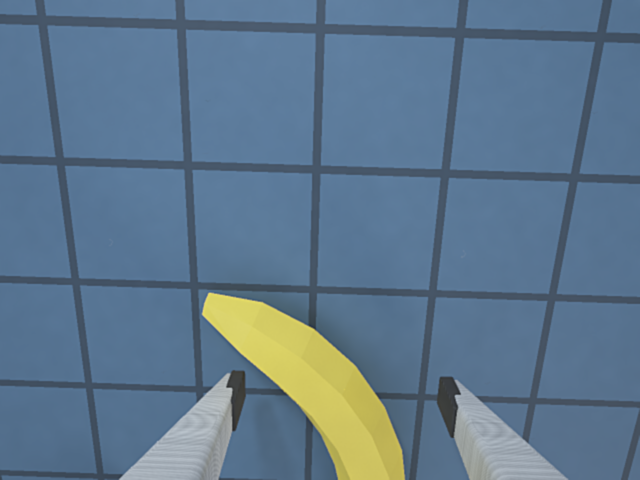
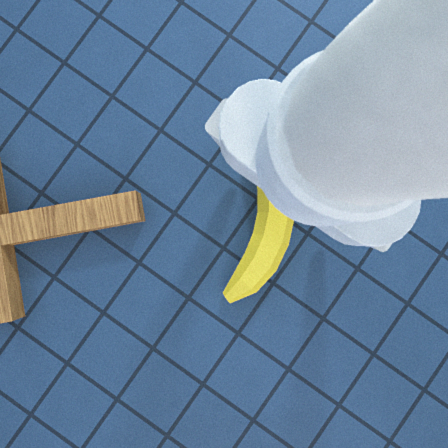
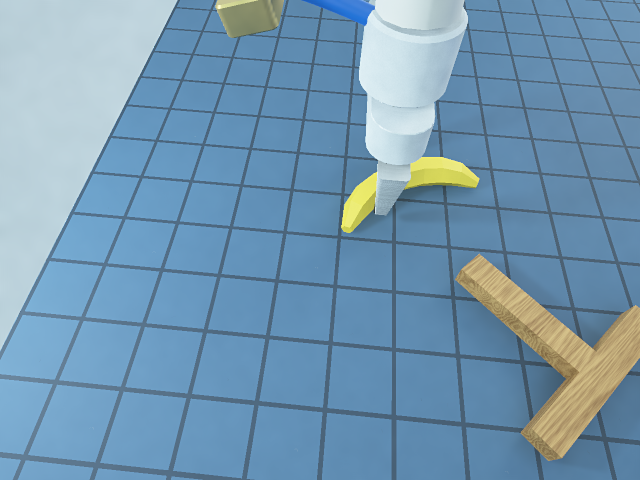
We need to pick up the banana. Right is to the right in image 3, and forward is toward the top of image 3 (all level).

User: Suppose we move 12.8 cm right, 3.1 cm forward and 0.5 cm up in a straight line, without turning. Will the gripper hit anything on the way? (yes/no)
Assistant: no
